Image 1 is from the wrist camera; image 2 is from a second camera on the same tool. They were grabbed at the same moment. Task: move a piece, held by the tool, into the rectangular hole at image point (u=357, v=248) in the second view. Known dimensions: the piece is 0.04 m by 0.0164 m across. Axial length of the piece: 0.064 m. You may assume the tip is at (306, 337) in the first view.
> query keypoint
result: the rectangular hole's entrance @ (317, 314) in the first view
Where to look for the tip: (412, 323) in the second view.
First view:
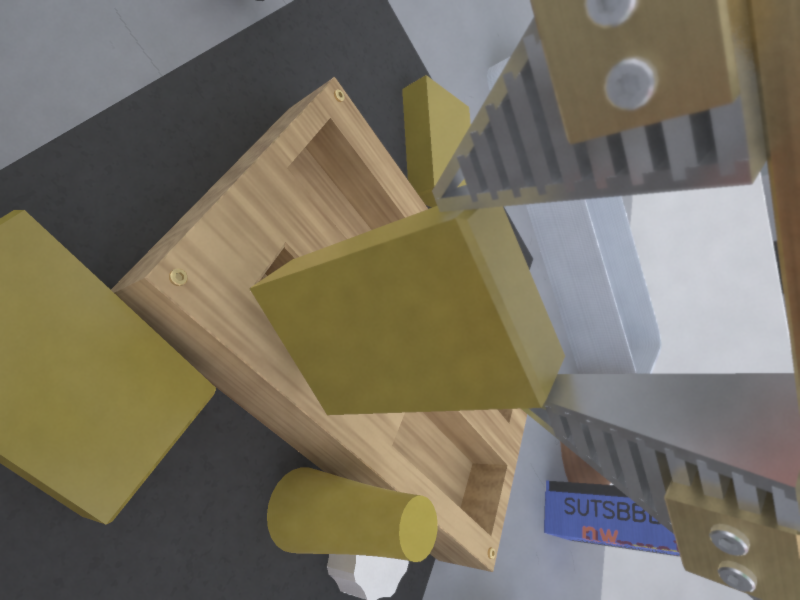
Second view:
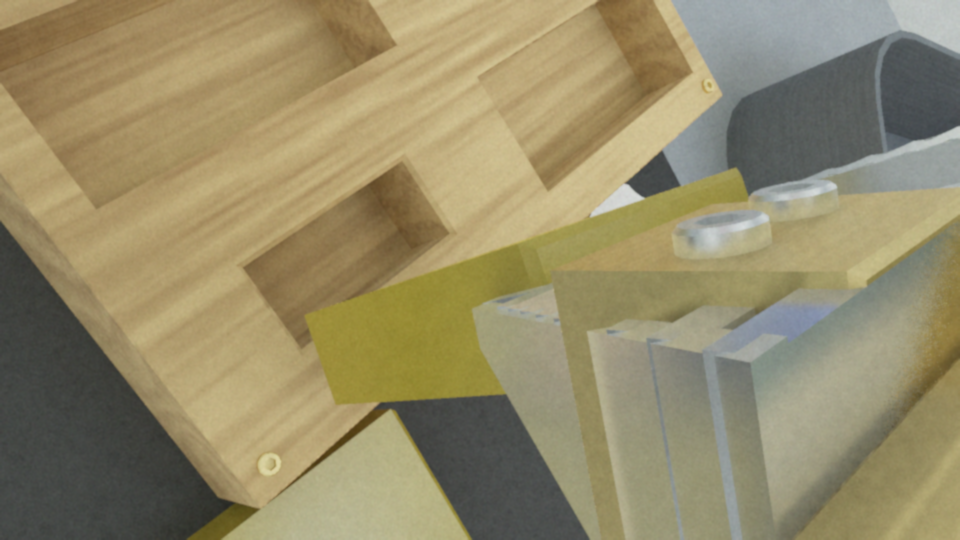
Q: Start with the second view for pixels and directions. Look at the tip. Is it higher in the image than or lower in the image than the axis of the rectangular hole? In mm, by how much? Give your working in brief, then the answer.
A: Tip at (412, 323), rectangular hole at (357, 248)
Gap along the axis ≈ 12.9 mm
Pushed straight in, it lands at (381, 330)
Its miss has a component of 86.3 px down in the image
Scale that way ≈ 4.96 px/mm
Offset = 86.3 / 4.96 = 17.4 mm
So: lower, 17.4 mm

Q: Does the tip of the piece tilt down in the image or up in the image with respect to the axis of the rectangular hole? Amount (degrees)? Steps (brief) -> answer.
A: Tip at (412, 323)
10 mm back along its center line: (439, 317)
If it were straight, that would be at (439, 317)
The difference has a component of 0.0 px up in the image
At about 5.63 px/mm, that's 0.0 / 5.63 = 0.0 mm
Its back end leans asin(0.0 / 10) = 0° that way
So: 0 degrees

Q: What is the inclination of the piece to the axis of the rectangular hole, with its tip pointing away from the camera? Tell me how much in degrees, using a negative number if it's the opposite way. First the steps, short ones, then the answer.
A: If it were straight, the piece would be seen about 29° from end-on
It's seen about 29° from end-on
Its back end leans 29 - 29 = 0°
So: 0

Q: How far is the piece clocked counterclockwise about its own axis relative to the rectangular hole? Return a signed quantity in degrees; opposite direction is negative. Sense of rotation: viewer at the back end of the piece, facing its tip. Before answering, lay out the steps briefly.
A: Across its tip, its midline runs from (400, 288) to (424, 358)
Matched to the rectangular hole, that would run from (391, 293) to (432, 353)
So it's rolled about 17° clockwise
So: -17
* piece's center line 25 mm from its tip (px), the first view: (372, 325)
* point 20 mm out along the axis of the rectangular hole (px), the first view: (361, 304)
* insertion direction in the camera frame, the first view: [-0.75, 0.17, 0.64]
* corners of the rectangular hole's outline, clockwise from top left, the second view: (243, 266), (404, 159), (452, 232), (303, 349)
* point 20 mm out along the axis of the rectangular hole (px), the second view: (403, 226)
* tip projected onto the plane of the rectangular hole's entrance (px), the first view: (278, 343)

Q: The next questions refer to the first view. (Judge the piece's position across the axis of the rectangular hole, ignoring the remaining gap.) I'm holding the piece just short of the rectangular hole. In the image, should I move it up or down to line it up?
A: up

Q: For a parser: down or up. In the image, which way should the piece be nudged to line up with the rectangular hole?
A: up
